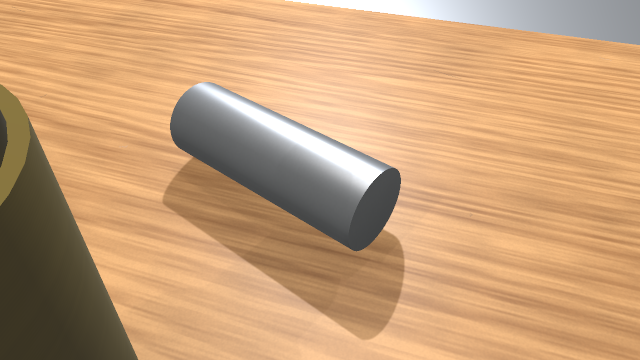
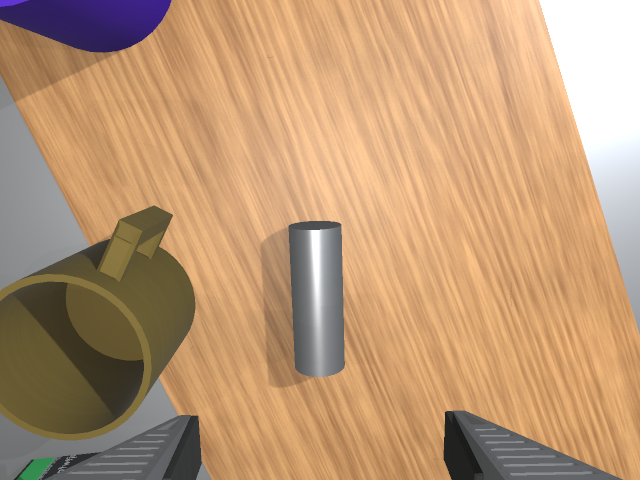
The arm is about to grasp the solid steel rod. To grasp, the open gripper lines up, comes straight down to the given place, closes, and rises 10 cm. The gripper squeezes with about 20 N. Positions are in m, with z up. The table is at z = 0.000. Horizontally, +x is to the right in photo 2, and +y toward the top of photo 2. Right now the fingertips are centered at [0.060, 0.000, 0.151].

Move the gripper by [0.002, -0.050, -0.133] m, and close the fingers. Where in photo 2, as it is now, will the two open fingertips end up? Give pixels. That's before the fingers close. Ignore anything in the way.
[257, 382] and [388, 380]

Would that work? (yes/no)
no
